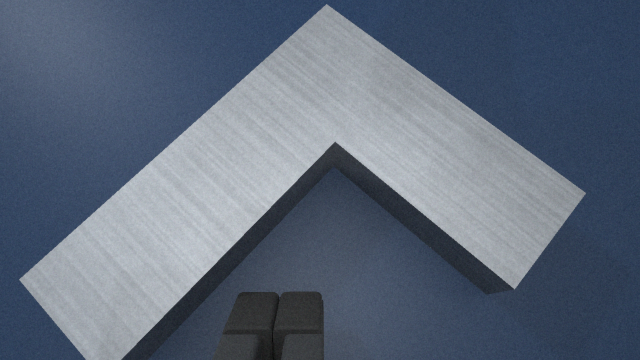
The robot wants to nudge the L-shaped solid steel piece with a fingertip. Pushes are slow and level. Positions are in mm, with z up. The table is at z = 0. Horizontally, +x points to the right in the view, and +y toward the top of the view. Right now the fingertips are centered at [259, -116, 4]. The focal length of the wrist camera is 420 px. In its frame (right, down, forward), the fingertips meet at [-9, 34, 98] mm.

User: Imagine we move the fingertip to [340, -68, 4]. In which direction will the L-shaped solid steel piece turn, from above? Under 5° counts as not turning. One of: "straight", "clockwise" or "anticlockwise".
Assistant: anticlockwise
